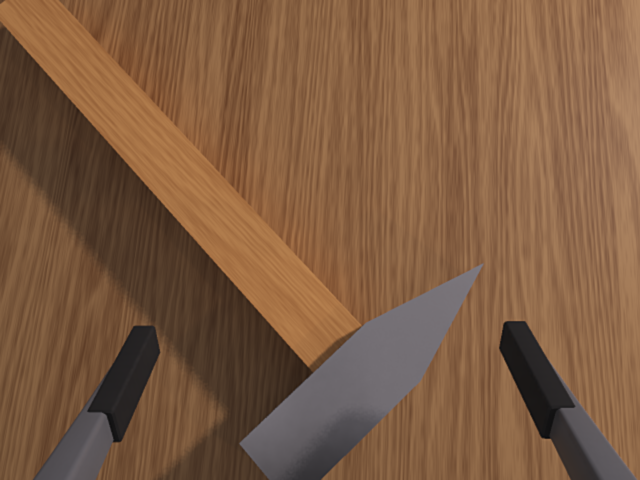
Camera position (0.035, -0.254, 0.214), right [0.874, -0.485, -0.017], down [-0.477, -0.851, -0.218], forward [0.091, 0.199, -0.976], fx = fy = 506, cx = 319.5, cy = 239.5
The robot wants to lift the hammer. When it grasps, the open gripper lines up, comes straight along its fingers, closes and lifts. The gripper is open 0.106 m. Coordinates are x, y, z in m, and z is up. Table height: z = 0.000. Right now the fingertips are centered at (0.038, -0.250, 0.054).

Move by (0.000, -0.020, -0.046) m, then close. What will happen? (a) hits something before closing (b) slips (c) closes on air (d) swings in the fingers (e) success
e

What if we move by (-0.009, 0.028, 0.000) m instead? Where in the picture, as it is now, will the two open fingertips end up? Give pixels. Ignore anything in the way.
(94, 274) and (426, 269)

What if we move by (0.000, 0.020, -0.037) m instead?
(167, 295) and (440, 291)
